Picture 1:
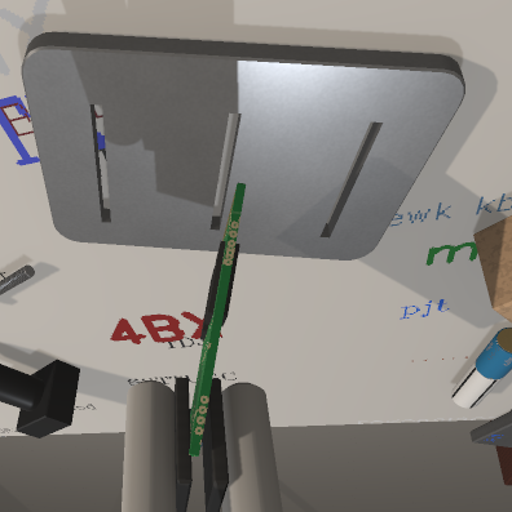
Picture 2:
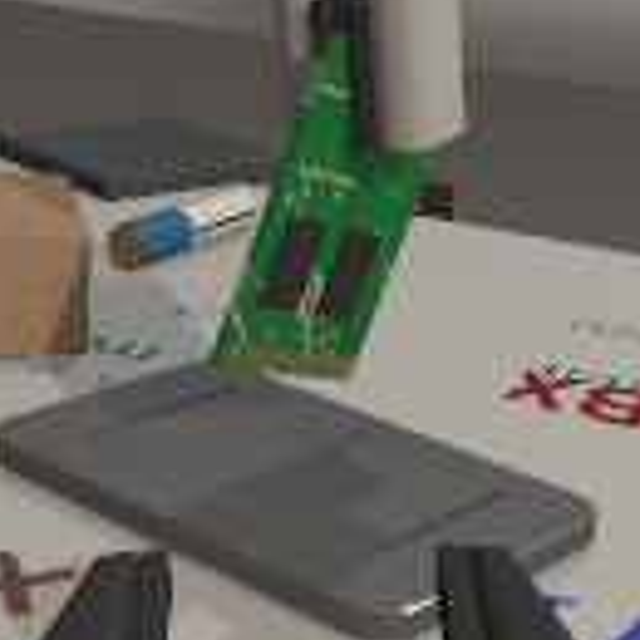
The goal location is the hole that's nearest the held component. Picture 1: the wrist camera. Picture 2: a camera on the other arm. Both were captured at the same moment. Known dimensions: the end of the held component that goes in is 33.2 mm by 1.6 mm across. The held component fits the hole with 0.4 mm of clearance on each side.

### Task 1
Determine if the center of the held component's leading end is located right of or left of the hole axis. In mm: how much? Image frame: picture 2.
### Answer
2.6 mm left

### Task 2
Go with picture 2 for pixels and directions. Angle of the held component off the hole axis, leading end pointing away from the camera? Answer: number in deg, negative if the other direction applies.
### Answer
-10

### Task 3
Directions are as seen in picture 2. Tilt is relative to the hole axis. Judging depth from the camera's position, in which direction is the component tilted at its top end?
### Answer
Away from the camera's position

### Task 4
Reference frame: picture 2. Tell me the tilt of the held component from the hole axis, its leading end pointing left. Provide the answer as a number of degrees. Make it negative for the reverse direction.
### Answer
16

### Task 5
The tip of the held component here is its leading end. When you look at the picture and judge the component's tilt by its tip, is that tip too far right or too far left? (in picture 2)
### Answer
The tip is too far left.

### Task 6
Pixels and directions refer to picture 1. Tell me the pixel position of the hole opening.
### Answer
(223, 178)

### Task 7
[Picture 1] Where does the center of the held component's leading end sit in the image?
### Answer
(230, 222)

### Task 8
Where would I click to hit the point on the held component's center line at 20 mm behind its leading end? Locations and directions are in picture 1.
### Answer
(214, 312)

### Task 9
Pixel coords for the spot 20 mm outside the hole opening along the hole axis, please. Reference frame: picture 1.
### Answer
(222, 247)

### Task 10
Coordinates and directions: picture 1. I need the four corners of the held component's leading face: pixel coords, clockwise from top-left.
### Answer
(237, 181), (246, 183), (225, 252), (219, 251)

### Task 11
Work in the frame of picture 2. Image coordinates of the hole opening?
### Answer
(292, 463)

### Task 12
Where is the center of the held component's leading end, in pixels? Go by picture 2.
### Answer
(281, 372)

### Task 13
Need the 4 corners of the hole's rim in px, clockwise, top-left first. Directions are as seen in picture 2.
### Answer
(209, 490), (356, 434), (368, 438), (221, 495)

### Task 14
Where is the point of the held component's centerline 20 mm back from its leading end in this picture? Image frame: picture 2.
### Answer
(328, 249)

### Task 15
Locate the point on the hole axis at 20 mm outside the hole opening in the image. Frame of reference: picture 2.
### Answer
(301, 341)

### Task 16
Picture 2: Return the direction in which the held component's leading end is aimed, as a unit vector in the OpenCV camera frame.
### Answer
[-0.35, 0.92, 0.19]

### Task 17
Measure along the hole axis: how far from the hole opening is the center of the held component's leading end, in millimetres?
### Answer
15.1 mm

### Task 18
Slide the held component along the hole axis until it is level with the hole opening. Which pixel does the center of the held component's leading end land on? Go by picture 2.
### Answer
(275, 464)

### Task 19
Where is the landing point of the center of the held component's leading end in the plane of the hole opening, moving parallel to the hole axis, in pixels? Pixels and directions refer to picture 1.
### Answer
(231, 171)

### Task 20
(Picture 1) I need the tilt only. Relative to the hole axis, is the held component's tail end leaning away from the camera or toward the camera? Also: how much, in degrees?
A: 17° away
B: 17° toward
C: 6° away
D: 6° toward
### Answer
A

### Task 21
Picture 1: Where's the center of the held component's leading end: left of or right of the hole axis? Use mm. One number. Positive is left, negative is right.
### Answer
-1.7
